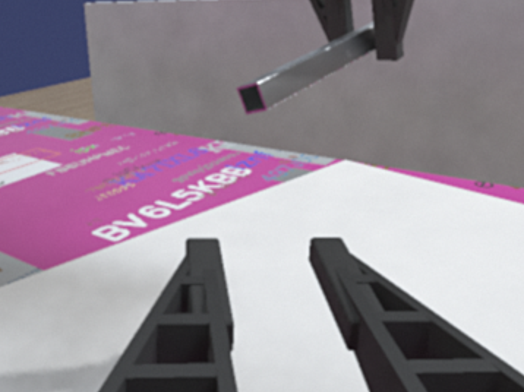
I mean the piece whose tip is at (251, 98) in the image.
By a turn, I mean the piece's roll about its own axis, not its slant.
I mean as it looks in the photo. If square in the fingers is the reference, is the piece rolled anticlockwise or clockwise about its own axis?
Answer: anticlockwise

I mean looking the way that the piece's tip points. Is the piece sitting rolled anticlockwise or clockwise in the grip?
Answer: clockwise
